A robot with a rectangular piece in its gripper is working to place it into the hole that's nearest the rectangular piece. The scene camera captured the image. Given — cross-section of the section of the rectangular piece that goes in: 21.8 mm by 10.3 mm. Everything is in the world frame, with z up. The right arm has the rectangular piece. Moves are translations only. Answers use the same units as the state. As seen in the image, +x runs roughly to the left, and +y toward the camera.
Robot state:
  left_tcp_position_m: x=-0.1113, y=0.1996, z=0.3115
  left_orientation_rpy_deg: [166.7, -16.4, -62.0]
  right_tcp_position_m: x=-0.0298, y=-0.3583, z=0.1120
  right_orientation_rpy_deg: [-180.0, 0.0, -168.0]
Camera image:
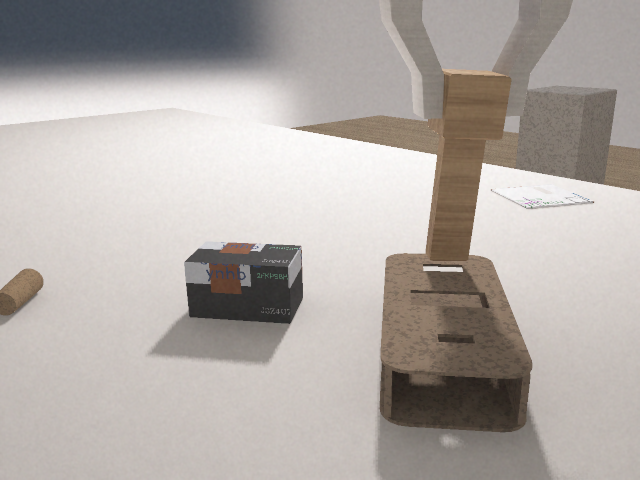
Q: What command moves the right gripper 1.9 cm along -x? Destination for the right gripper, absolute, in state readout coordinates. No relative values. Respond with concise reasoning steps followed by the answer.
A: Now at x=-0.0298, y=-0.3583, z=0.1120
Move by x=-0.0190, y=0.0000, z=0.0000
x: -0.0298 - 0.0190 = -0.0488
y: -0.3583 + 0.0000 = -0.3583
z: 0.1120 + 0.0000 = 0.1120
Answer: x=-0.0488, y=-0.3583, z=0.1120
